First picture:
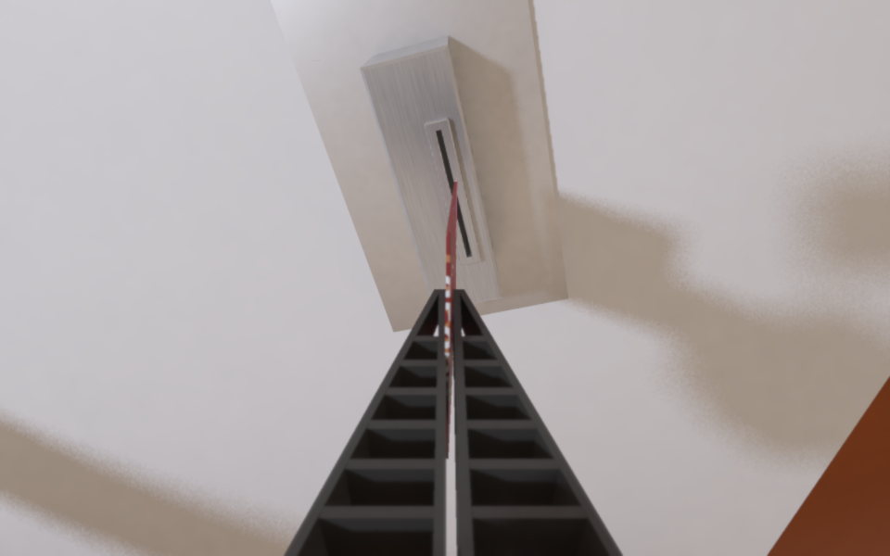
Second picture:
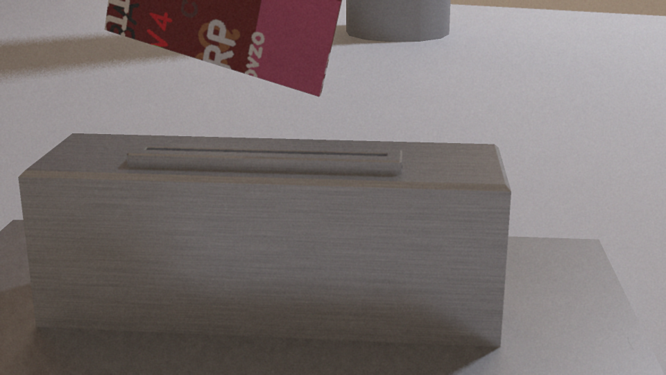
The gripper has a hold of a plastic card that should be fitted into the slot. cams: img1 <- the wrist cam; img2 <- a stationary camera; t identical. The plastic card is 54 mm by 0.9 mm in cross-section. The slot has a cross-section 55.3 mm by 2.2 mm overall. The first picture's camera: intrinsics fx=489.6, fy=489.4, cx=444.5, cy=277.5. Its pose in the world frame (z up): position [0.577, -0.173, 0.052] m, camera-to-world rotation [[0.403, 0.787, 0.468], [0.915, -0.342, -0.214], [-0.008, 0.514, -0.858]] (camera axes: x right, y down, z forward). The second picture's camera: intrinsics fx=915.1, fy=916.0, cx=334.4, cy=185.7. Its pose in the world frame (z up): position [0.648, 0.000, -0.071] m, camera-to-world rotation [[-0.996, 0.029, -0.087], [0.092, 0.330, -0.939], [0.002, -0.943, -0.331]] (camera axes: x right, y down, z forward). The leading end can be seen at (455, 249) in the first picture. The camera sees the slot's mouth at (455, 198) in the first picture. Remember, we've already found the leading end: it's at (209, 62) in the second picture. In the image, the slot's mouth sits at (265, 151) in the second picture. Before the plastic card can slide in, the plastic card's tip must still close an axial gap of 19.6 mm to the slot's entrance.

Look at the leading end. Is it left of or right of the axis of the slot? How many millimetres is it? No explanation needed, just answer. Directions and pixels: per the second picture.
Left, 12 mm

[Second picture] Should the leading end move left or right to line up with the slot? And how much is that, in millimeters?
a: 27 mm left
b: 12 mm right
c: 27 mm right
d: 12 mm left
b

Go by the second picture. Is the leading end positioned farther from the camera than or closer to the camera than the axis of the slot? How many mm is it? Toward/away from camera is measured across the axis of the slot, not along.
Farther, 5 mm

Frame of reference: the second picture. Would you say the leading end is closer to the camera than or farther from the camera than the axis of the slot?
Farther

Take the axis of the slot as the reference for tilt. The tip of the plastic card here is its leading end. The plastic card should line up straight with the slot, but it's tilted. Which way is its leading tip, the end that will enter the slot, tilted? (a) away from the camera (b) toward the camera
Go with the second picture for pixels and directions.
a

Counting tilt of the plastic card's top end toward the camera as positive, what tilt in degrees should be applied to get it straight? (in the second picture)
-4°

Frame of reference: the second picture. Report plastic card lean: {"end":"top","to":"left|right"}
{"end":"top","to":"right"}

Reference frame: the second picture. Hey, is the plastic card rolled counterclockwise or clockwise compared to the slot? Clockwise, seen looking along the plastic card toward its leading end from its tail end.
Clockwise
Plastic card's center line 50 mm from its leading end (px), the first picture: (451, 296)
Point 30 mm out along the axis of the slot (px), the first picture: (455, 230)
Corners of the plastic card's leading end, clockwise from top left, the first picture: (454, 181), (457, 181), (455, 312), (453, 312)
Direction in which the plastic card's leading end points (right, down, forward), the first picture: [0.04, -0.32, 0.95]
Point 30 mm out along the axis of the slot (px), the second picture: (261, 19)
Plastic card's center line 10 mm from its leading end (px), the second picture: (217, 19)
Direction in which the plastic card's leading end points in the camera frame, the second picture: [-0.22, 0.91, 0.36]
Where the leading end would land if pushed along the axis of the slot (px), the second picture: (213, 145)
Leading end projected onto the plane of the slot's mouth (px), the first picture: (454, 227)
